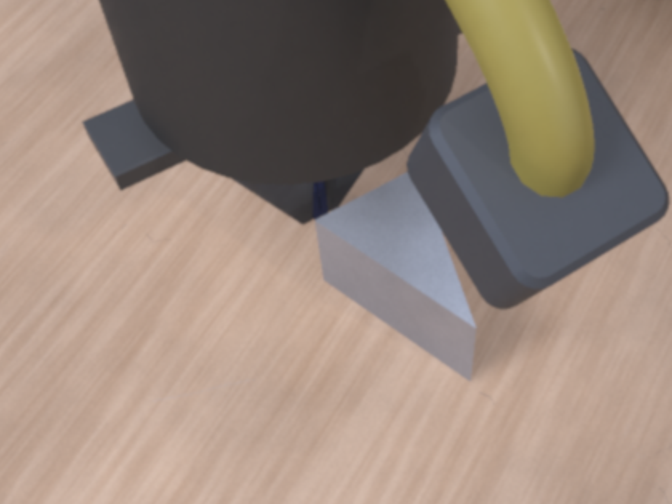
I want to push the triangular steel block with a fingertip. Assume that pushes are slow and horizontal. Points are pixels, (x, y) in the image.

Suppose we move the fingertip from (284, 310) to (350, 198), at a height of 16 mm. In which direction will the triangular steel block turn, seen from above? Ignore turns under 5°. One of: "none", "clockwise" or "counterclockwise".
clockwise
